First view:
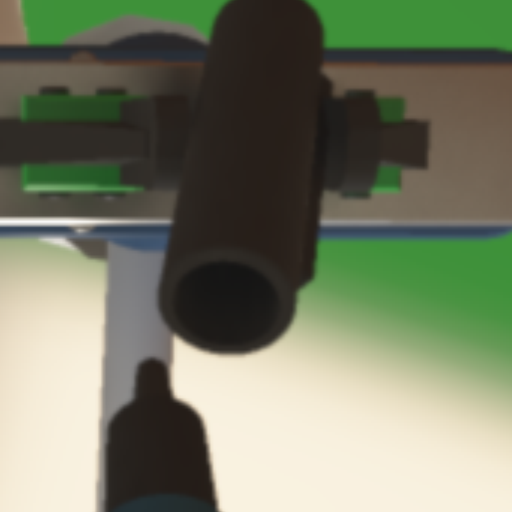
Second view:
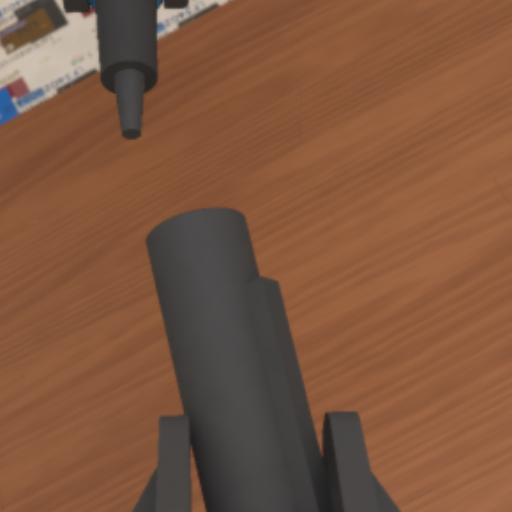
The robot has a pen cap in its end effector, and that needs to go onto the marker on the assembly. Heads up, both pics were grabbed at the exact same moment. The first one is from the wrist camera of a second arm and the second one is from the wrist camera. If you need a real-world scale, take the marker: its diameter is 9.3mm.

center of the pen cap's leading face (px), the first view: [225, 304]
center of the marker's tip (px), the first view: [151, 370]
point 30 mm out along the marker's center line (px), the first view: [140, 196]
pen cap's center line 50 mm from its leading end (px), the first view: [266, 44]
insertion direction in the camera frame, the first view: [0.00, 0.66, -0.75]
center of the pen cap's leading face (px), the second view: [195, 229]
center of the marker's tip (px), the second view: [131, 134]
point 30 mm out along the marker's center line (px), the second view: [139, 330]
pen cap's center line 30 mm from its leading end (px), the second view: [246, 446]
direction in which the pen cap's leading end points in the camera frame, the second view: [-0.22, -0.96, 0.17]
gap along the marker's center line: 17.9 mm
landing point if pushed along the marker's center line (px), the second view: [188, 111]
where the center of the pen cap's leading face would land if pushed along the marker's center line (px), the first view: [240, 415]
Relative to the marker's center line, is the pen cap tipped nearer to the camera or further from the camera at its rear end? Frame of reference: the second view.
further
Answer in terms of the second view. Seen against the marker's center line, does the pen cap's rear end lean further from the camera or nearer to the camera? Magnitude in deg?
further, 5°
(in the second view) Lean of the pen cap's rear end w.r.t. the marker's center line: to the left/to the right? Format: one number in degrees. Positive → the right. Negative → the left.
+9
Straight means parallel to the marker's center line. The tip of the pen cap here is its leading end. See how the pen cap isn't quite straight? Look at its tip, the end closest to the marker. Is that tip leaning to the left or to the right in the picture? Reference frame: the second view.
Left
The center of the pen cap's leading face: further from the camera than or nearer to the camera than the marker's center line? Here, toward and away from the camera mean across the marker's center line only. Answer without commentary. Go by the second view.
nearer
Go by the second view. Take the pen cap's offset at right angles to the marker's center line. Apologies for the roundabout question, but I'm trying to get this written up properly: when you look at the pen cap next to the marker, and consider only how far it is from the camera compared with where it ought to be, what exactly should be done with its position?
Move it farther from the camera
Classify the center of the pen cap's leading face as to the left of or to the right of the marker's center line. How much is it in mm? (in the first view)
right, 7.4 mm
